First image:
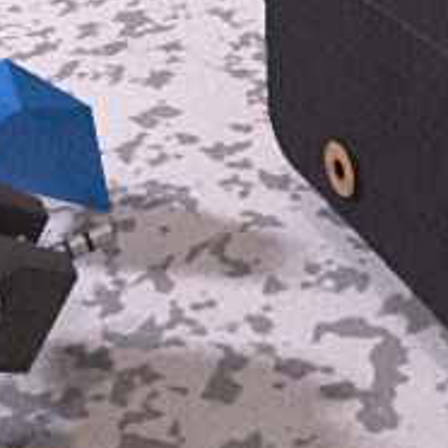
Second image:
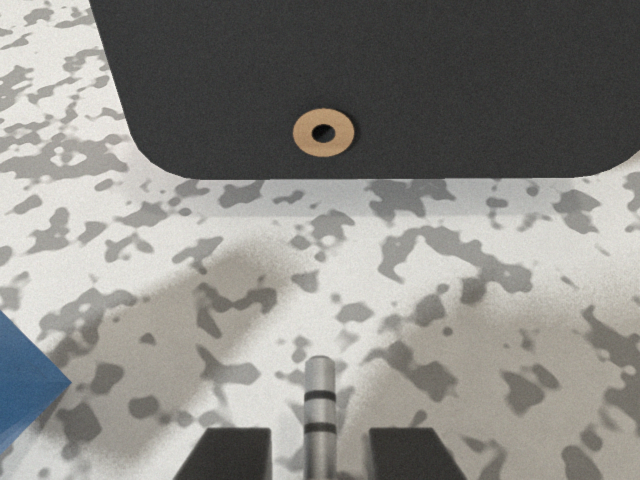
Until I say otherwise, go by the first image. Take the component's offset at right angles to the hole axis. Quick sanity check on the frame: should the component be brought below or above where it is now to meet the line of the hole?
Below
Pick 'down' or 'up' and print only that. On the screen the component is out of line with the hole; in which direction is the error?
up
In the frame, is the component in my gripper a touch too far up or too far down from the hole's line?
up
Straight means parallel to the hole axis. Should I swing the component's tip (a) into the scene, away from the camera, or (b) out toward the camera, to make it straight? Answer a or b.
a
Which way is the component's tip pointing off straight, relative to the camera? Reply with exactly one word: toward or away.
toward
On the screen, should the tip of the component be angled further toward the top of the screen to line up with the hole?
No
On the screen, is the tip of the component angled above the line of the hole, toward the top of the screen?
Yes
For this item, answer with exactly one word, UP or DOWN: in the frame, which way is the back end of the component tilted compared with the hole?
DOWN
